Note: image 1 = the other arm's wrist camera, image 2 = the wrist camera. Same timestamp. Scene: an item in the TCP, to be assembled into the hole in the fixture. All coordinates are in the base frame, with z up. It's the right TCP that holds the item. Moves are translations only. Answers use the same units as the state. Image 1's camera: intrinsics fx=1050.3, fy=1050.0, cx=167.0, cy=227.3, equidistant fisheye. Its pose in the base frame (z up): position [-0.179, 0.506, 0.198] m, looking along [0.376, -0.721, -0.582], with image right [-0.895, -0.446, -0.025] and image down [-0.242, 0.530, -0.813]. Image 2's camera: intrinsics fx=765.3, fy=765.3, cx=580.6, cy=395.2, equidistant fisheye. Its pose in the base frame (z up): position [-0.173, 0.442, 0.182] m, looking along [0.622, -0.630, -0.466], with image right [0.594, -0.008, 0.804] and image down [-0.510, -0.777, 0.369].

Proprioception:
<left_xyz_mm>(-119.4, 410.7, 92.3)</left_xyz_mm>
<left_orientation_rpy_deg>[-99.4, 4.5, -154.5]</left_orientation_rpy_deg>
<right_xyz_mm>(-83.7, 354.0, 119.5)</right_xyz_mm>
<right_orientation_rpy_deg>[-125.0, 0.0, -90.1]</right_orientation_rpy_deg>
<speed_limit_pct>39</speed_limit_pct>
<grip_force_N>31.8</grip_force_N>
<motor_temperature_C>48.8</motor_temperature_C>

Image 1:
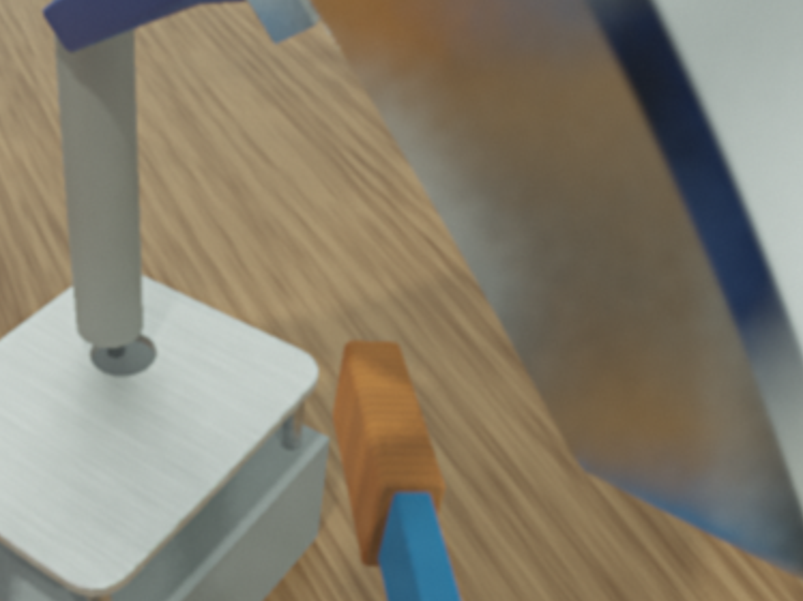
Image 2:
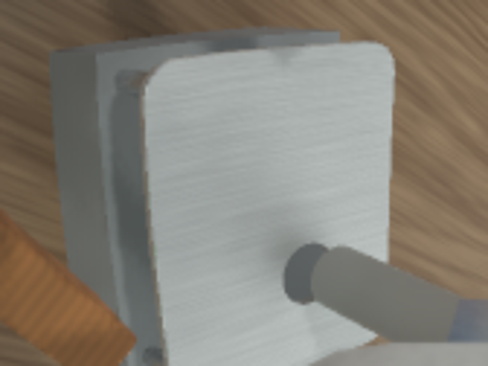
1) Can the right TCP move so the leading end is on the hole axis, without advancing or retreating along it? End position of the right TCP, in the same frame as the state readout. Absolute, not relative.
(-86.6, 353.9, 119.5)
